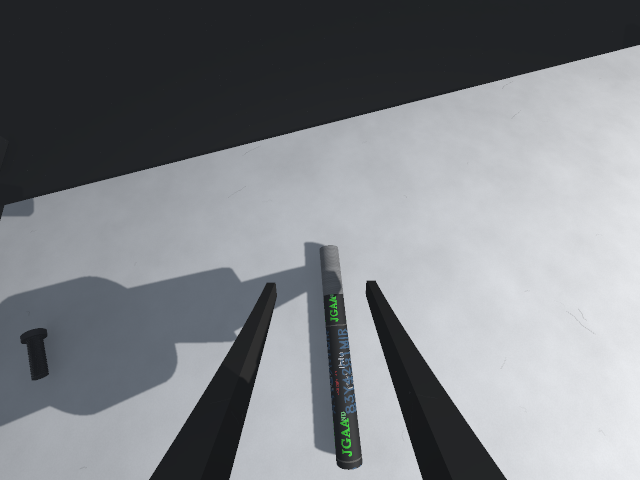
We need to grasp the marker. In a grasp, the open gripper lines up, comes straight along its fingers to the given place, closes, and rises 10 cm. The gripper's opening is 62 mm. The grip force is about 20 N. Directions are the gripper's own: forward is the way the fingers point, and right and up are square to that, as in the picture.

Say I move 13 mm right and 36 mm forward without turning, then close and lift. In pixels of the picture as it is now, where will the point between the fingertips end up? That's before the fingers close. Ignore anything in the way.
(336, 263)

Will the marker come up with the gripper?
Yes
